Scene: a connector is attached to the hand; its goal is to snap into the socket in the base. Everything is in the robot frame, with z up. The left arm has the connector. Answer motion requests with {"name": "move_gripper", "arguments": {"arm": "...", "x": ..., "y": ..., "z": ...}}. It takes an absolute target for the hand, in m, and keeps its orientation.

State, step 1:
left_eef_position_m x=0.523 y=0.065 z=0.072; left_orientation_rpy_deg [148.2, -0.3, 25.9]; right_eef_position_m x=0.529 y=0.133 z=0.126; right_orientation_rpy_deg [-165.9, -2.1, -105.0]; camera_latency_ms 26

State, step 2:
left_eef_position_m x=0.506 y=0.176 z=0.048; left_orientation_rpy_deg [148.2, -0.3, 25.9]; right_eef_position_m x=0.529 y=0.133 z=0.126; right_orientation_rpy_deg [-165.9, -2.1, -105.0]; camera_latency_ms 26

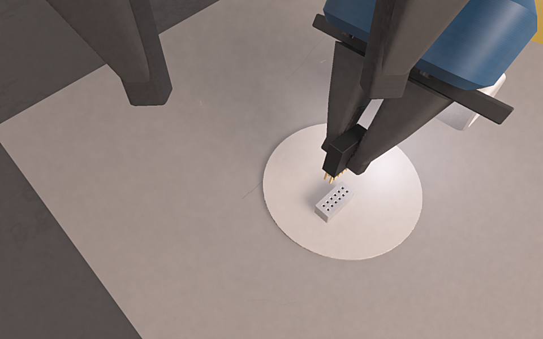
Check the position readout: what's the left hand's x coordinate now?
0.506 m
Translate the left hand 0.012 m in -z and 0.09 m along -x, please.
{"name": "move_gripper", "arguments": {"arm": "left", "x": 0.416, "y": 0.176, "z": 0.036}}
